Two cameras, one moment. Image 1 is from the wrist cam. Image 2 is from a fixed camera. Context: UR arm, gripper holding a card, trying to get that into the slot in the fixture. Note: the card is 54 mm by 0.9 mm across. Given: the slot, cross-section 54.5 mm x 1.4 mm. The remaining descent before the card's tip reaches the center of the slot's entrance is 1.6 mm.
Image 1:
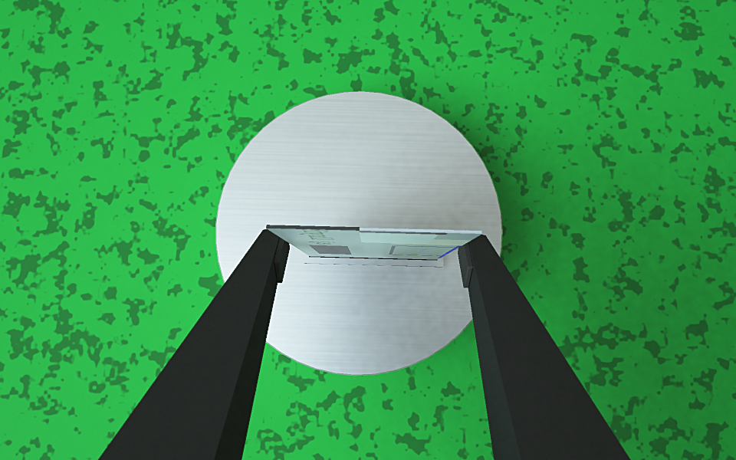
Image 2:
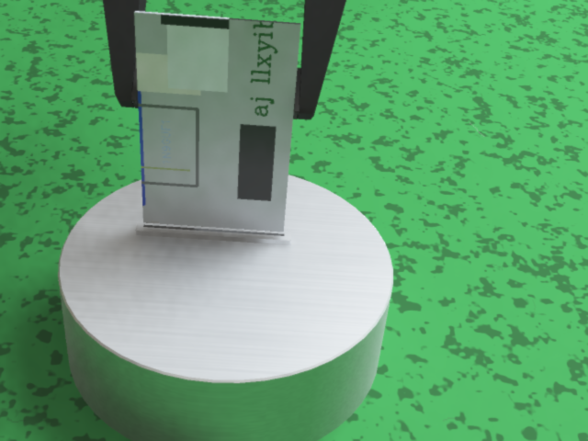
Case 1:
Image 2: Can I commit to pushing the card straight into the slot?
Yes. It's lined up and straight, so push it straight in.
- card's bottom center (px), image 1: (373, 256)
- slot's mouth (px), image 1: (373, 257)
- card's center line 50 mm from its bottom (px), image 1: (373, 244)
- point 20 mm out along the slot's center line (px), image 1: (373, 253)
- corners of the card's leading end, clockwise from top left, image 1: (312, 254), (434, 257), (434, 259), (312, 256)
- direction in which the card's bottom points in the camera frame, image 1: [0.01, 0.13, 0.99]
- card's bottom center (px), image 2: (213, 227)
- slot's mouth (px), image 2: (214, 230)
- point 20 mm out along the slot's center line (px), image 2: (215, 188)
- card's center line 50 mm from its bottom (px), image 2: (215, 114)
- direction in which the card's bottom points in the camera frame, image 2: [-0.07, 0.79, 0.60]
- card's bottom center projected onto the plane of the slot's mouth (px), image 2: (213, 230)
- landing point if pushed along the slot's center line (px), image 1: (373, 257)
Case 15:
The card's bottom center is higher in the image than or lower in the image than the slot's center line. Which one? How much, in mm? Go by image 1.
0.0 mm
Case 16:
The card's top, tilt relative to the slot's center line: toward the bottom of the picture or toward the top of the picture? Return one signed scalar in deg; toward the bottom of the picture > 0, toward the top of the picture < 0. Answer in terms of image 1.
0
